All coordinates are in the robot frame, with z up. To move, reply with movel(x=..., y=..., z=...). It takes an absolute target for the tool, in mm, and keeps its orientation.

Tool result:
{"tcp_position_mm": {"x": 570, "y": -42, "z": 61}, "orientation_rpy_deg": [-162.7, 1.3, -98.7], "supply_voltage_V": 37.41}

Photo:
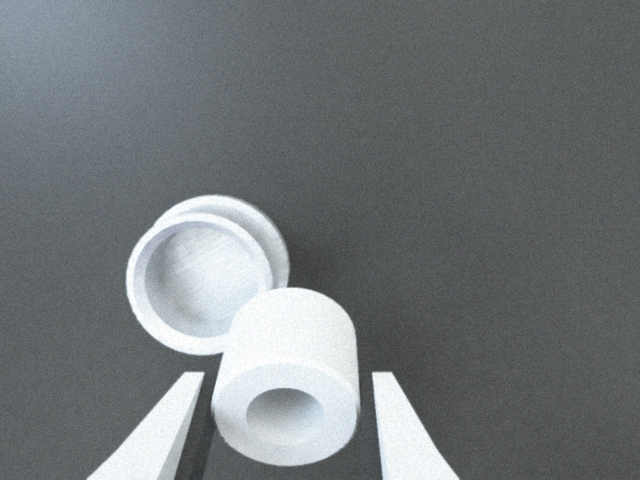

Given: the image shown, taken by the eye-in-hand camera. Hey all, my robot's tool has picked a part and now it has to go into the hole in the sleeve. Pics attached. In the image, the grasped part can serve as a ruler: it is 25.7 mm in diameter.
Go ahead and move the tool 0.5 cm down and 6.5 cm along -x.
movel(x=505, y=-42, z=56)
